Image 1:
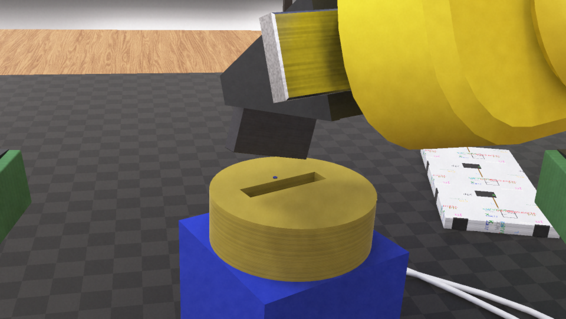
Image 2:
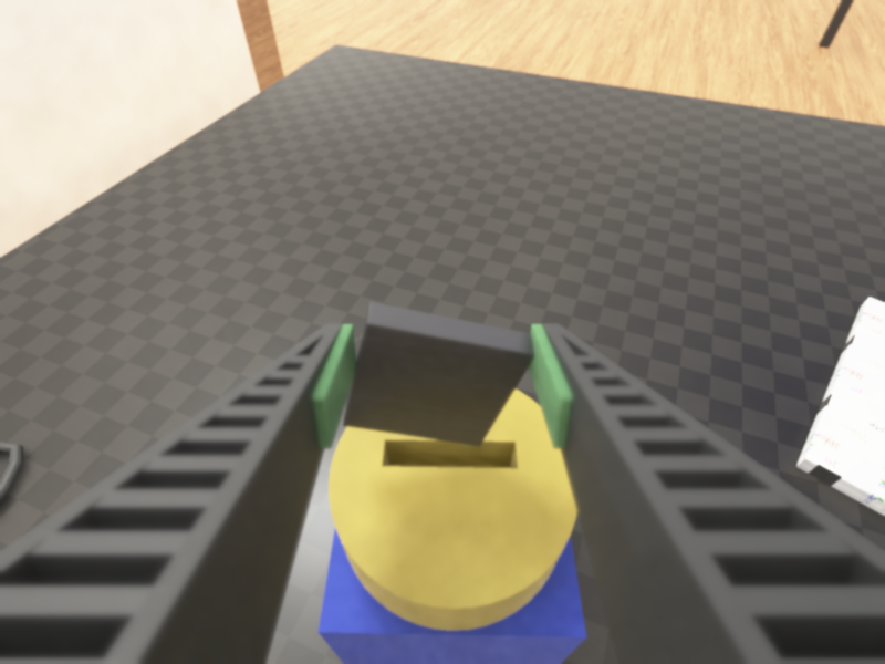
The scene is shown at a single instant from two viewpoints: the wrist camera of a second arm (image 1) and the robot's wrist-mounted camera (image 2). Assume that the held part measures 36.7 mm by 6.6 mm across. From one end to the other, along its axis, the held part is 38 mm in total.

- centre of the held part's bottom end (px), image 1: (266, 153)
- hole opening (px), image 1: (284, 183)
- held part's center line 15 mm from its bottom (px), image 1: (275, 118)
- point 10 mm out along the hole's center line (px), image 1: (285, 162)
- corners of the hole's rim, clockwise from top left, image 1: (239, 189), (314, 171), (326, 178), (250, 197)
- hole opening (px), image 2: (449, 453)
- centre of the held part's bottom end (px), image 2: (413, 426)
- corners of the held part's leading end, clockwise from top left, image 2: (345, 405), (478, 426), (479, 446), (342, 426)
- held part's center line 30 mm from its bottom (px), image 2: (444, 352)
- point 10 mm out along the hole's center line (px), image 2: (450, 435)
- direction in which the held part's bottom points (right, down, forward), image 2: [-0.27, 0.68, 0.68]
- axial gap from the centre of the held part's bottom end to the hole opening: 16 mm
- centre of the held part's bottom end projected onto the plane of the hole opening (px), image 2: (415, 455)
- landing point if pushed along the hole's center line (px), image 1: (265, 189)
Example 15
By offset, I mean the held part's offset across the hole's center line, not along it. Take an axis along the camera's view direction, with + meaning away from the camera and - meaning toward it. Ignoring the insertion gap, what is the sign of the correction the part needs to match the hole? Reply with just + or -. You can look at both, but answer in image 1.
+
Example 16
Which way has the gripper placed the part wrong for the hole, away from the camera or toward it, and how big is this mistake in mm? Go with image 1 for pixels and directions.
Toward the camera, 6 mm.
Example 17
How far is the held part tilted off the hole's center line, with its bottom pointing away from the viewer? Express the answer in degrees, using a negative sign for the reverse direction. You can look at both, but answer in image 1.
-11
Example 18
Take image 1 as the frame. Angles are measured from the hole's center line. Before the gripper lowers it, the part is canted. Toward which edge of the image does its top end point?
Right
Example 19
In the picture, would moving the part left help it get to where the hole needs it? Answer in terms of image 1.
No
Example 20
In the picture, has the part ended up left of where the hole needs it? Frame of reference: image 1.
Yes
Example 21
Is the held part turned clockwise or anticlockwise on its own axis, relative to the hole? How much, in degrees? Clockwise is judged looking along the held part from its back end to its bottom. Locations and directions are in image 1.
anticlockwise, 1 degree
